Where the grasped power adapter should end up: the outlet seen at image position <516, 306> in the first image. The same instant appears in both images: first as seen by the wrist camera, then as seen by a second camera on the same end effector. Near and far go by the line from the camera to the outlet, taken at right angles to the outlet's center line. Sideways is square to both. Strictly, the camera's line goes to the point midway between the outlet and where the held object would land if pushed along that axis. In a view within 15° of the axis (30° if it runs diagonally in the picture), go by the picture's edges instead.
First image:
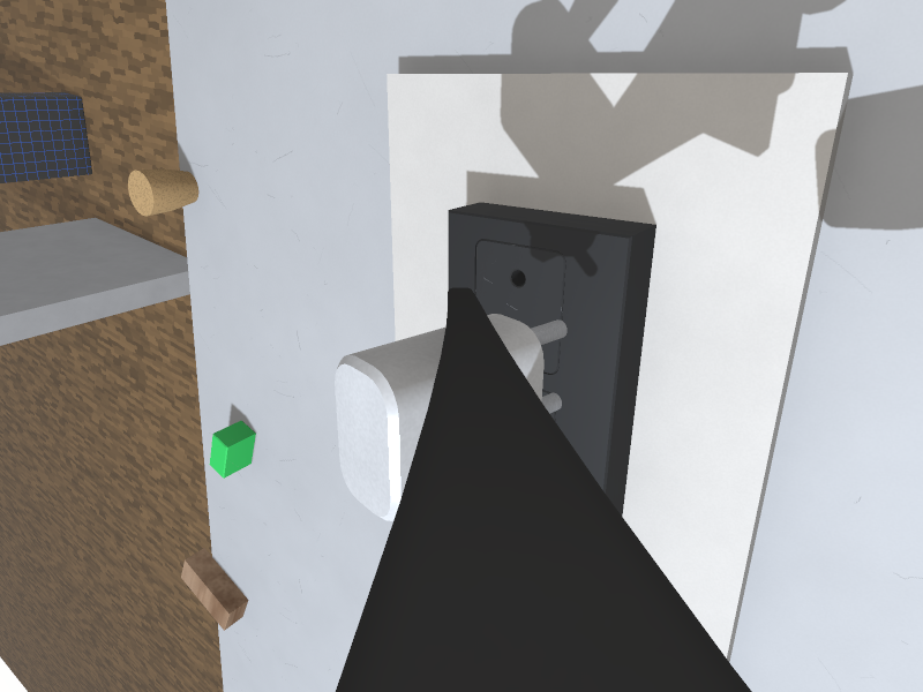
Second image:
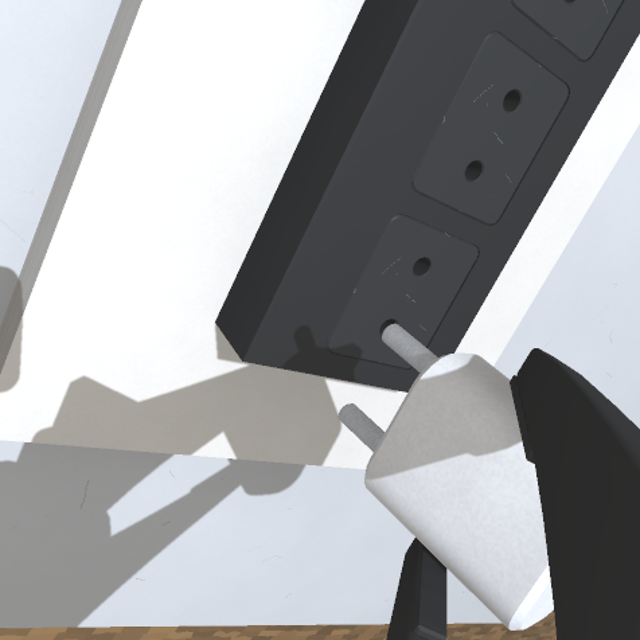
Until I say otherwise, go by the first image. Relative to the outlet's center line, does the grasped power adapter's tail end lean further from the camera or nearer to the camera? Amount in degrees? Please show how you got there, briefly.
If it were straight, the grasped power adapter would be seen about 35° from end-on
It's seen about 45° from end-on
Its tail end leans 45 - 35 = 10° further from the camera, so its tip points nearer to the camera
So: 10 deg further

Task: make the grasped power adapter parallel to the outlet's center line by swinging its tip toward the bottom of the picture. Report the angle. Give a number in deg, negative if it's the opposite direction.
-9

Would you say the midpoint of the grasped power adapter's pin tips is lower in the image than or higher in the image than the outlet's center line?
lower

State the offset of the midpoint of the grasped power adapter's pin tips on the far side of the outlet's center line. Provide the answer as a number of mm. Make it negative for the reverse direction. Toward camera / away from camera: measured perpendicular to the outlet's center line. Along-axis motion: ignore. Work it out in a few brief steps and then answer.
The first image: tip at x=558, y=365, outlet at x=516, y=306
The second image: tip at x=366, y=371, outlet at x=405, y=298
Let g be the gap along the axis, d the offset away from the first image's camera, and s the offset downward in the first image
s ≈ 19.8 mm
In the first image it looks -2.8 mm out along the axis: 0.58 g + 0.82 d - 0.07 s = -2.8
In the second image it looks 15.9 mm across the axis (down is positive): -0.85 d - 0.52 s = 15.9
Solving: g = 41.1 mm, d = -30.8 mm
So: -30.8

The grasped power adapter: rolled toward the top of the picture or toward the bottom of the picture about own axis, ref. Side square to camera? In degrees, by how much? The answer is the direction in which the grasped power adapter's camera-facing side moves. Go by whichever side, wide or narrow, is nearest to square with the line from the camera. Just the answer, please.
34 deg down

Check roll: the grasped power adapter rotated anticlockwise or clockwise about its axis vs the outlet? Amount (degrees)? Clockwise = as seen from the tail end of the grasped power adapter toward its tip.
0 deg
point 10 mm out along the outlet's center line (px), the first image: x=499, y=315
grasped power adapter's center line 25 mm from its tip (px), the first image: x=482, y=394
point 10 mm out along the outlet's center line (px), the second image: x=425, y=316
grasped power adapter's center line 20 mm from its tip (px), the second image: x=435, y=432
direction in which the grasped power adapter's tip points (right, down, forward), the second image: [-0.70, -0.57, 0.42]
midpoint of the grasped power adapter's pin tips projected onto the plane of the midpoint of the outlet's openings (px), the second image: x=282, y=276
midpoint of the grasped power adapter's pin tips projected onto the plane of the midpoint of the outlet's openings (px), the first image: x=625, y=318

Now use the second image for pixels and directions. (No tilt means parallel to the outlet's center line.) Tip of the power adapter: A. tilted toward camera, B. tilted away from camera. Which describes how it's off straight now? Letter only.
A

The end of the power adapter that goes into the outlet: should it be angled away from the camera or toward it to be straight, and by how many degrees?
Away from the camera, 13°
